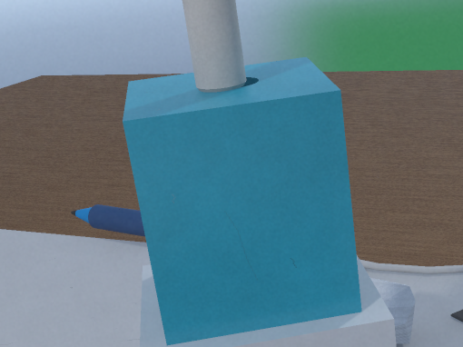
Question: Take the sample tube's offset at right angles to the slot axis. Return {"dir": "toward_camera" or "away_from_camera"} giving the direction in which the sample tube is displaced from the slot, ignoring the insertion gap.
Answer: {"dir": "toward_camera"}
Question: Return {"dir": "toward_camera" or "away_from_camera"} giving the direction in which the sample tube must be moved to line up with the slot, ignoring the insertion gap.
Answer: {"dir": "away_from_camera"}
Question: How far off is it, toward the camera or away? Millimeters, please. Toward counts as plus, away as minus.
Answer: +4 mm
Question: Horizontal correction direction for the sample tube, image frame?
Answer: right
